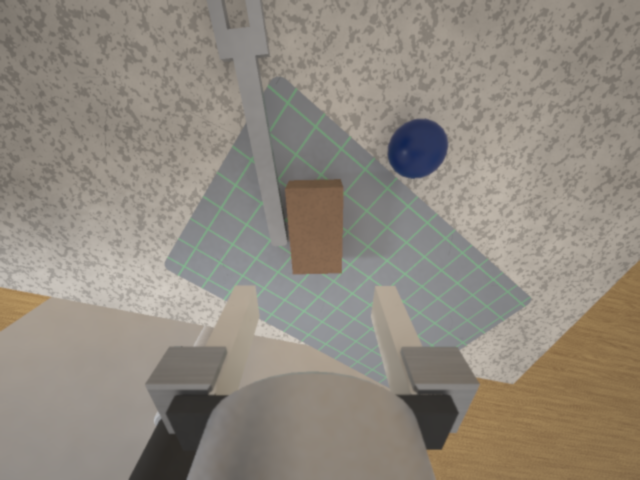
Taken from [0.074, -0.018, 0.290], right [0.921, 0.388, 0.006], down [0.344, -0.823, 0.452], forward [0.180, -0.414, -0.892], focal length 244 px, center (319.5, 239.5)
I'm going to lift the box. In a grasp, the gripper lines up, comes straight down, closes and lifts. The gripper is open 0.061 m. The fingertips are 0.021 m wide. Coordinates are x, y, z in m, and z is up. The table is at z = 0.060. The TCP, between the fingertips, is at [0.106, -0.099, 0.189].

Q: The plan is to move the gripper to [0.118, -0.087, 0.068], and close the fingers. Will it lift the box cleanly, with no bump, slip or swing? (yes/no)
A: no
